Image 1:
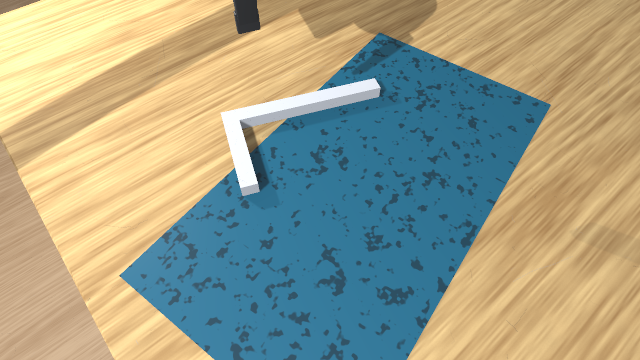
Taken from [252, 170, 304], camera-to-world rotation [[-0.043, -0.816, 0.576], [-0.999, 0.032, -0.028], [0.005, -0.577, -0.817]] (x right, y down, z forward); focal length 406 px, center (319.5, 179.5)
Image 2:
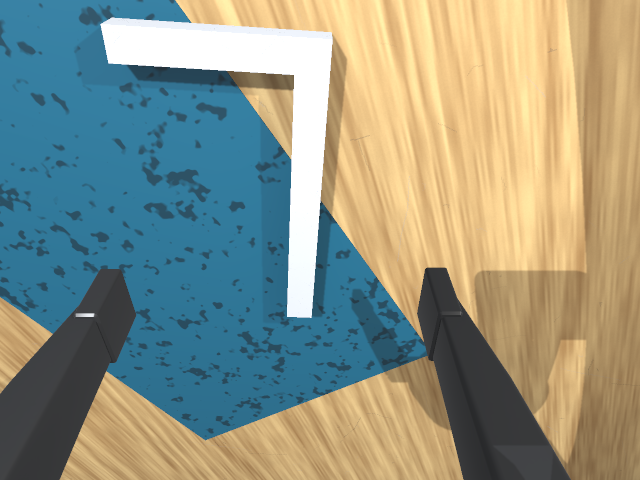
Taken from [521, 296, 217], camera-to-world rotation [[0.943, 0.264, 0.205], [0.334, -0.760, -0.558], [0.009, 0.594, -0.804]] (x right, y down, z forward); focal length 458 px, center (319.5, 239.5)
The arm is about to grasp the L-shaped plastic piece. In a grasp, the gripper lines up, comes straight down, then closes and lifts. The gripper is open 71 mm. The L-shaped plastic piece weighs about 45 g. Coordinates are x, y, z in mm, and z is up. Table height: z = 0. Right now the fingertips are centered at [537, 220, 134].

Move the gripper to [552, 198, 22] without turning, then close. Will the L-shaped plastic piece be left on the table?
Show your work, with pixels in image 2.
Open fingertips: [233, 171] and [382, 170]
Their height above the table: 22 mm
Way in: clear.
Between the pads: nothing. They close 9 mm short of it.
Answer: Yes

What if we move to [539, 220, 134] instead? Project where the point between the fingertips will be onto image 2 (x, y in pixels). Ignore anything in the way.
[281, 293]

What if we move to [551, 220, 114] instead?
[327, 254]

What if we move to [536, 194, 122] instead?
[251, 325]

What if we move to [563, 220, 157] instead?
[385, 393]
